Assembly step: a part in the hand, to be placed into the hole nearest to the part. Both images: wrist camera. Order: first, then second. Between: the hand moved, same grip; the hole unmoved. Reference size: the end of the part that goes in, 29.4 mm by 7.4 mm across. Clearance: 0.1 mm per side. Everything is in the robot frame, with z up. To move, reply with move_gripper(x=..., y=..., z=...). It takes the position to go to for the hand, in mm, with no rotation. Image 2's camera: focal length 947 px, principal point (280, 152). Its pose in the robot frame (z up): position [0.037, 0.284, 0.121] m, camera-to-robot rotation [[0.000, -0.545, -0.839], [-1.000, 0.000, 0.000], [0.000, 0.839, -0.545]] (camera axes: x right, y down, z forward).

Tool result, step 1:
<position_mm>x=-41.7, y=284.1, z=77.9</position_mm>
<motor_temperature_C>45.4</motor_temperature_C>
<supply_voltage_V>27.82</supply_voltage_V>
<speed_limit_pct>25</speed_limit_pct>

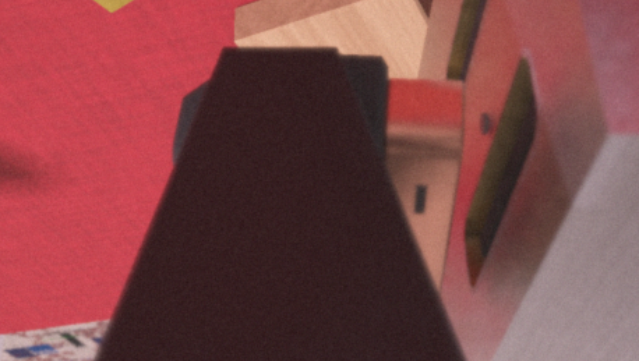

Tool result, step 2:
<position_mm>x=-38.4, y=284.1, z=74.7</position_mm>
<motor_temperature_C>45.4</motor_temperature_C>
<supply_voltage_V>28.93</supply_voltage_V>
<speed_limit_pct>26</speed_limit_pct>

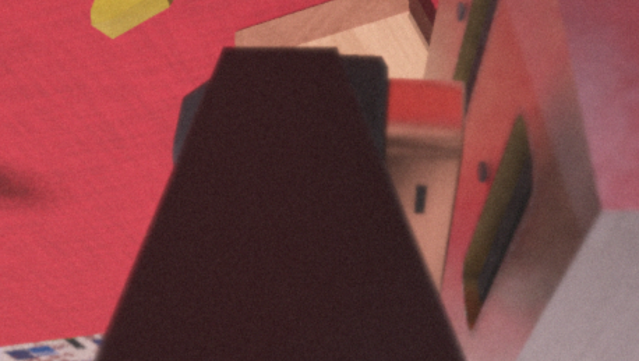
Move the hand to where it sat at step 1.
move_gripper(x=-41.7, y=284.1, z=77.9)
